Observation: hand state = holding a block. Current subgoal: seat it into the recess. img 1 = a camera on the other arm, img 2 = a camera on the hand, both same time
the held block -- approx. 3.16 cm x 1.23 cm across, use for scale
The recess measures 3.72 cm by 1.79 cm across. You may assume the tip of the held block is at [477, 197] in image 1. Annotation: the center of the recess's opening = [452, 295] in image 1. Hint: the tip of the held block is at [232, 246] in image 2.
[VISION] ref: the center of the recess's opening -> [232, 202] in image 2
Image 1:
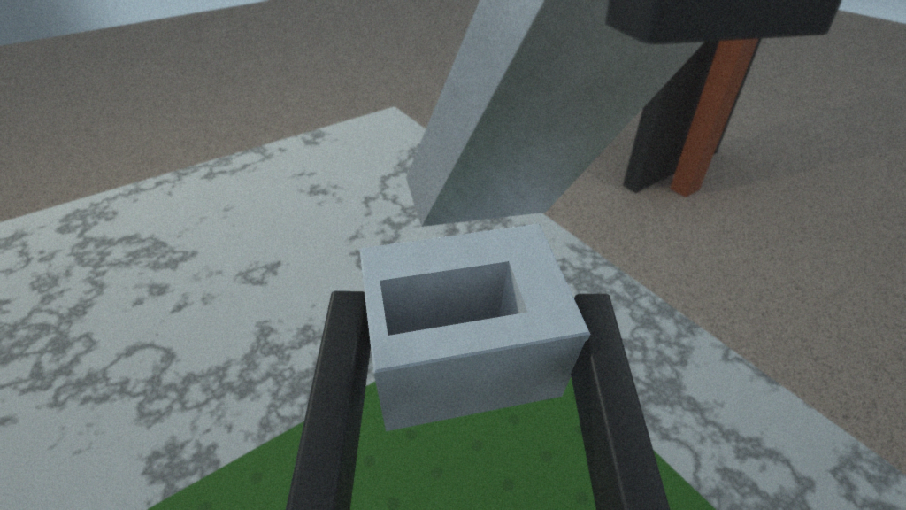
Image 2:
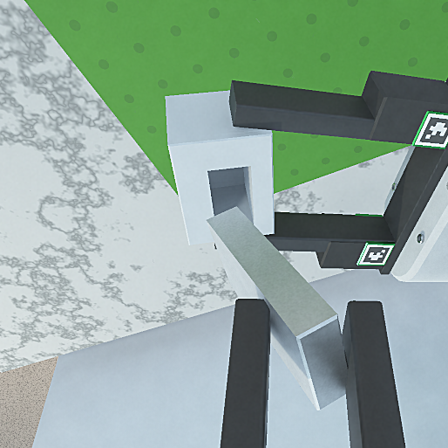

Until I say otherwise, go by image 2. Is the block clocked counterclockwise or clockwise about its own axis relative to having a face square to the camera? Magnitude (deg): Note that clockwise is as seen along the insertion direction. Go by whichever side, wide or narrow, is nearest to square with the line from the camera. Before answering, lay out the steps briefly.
Across its tip, its midline runs from [219, 252] to [245, 240]
Square to the camera, that would run from [221, 255] to [243, 237]
So it's rolled about 16° clockwise
Final answer: clockwise, 16°
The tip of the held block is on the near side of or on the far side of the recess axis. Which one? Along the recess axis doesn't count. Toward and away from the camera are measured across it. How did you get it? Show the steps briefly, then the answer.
Image 2: tip at [232, 246], recess at [232, 202]
Image 1: tip at [477, 197], recess at [452, 295]
Let g be the gap along the axis, d the offset away from image 2's camera, and s the offset to the right in image 2
s ≈ -3.2 mm
In image 2 it looks 16.4 mm out along the axis: 0.66 g + 0.75 d + 0.01 s = 16.4
In image 1 it looks 4.7 mm across the axis (right is positive): -0.96 d + 0.29 s = 4.7
Solving: g = 31.6 mm, d = -5.9 mm
Final answer: near side
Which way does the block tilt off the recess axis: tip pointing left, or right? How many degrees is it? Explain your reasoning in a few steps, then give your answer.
Tip at [232, 246]
50 mm back along its center line: [291, 320]
If it were straight, that would be at [251, 359]
The difference has a component of 45.2 px right
At about 3.24 px/mm, that's 45.2 / 3.24 = 14.0 mm
Its tail end leans asin(14.0 / 50) = 16° that way, so its tip points left
Final answer: left, 16°
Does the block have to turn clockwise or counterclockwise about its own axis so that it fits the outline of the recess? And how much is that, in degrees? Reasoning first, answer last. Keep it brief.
Across its tip, its midline runs from [219, 252] to [245, 240]
Matched to the recess, that would run from [219, 250] to [245, 242]
So it's rolled about 9° counterclockwise
Final answer: clockwise, 9°
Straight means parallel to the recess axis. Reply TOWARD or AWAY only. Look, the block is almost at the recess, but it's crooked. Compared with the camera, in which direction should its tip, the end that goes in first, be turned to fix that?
TOWARD
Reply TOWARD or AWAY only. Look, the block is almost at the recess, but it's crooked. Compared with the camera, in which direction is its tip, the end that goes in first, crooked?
AWAY
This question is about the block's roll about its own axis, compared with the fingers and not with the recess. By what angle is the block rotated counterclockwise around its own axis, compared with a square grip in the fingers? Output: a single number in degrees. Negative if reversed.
15
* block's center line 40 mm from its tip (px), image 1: [570, 58]
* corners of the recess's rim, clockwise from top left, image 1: [379, 280], [508, 261], [528, 312], [387, 335]
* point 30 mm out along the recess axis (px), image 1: [455, 216]
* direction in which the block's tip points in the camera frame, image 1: [-0.32, 0.45, 0.83]
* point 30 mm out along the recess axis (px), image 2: [241, 251]
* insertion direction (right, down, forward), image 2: [-0.21, -0.72, 0.66]
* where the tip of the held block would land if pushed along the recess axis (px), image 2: [223, 193]
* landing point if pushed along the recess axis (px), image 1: [469, 282]
